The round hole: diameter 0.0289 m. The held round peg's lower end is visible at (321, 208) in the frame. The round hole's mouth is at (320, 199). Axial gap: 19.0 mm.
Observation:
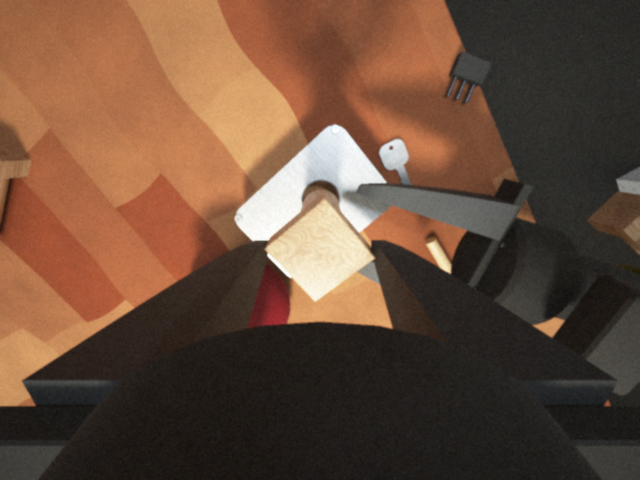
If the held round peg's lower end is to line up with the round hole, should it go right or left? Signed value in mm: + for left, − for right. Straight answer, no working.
0

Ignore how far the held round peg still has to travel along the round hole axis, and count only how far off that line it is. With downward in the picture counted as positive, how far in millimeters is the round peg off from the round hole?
+3 mm

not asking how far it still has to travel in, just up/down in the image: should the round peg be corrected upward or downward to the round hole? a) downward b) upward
b

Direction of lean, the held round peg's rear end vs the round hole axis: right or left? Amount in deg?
0°
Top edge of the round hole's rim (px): (320, 181)
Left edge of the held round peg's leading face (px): (302, 208)
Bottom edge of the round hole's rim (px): (320, 217)
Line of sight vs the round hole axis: 10°
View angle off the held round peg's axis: 12°
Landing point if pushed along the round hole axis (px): (320, 203)
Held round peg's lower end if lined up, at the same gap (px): (320, 204)
